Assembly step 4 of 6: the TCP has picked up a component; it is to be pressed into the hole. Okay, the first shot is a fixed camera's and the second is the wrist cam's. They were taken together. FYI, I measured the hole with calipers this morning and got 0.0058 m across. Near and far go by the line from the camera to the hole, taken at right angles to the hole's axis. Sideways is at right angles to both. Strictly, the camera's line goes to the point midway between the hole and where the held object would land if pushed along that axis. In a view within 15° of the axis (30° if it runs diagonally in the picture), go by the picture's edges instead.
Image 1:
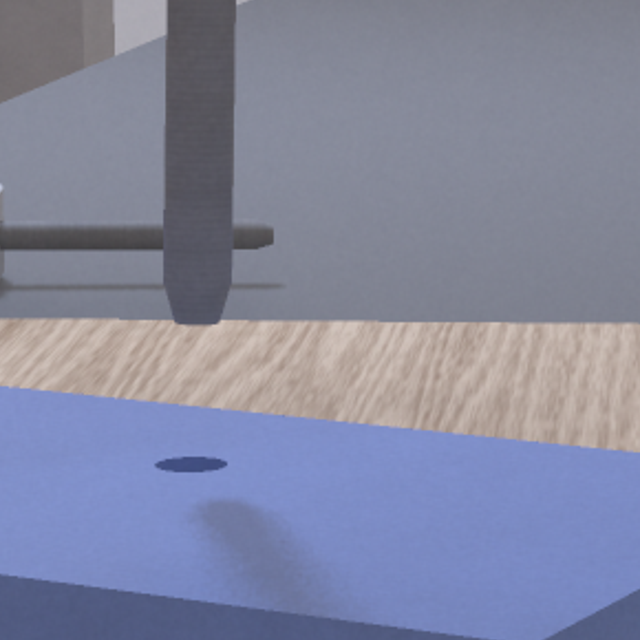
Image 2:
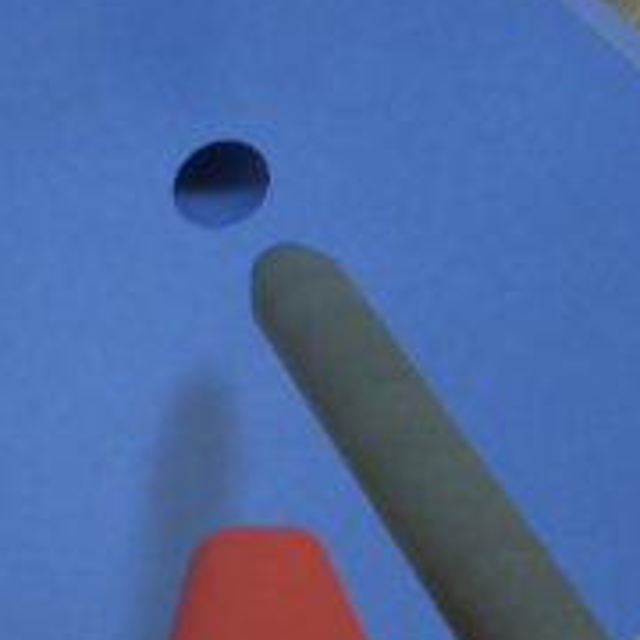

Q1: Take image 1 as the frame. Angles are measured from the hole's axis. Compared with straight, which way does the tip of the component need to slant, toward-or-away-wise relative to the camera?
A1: Away from the camera
